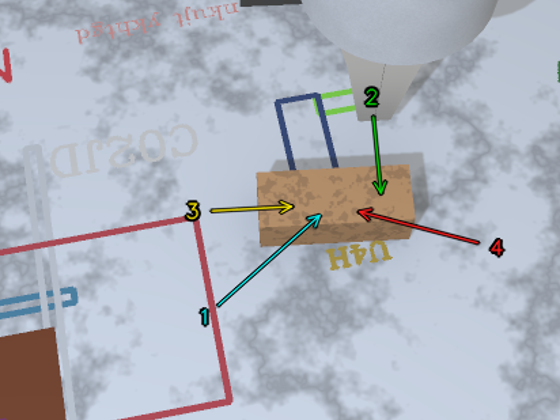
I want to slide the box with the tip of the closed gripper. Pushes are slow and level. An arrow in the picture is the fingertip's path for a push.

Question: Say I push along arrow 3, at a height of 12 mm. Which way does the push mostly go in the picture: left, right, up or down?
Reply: right

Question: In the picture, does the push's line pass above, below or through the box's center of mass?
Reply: Through it

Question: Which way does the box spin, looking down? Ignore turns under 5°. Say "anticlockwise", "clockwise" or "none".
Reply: none
